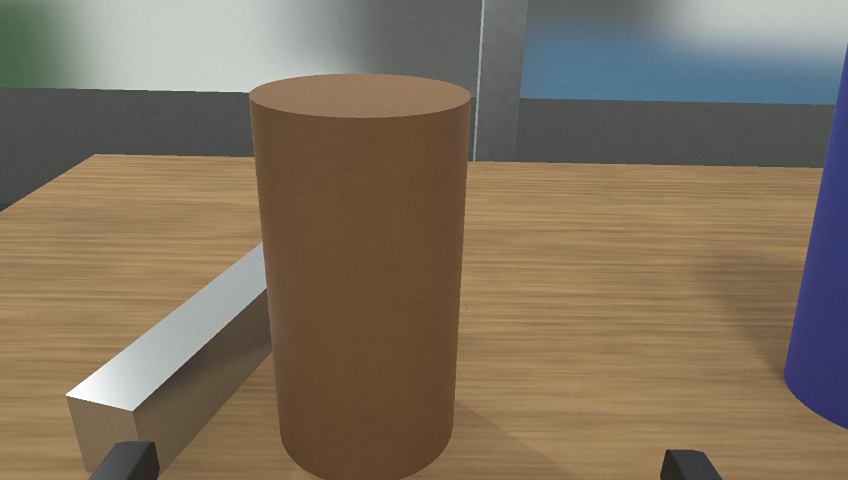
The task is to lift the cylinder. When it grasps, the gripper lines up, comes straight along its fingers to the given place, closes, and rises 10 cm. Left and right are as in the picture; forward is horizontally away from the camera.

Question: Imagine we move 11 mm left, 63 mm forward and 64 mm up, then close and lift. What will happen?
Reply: The fingers miss it, and close on air.
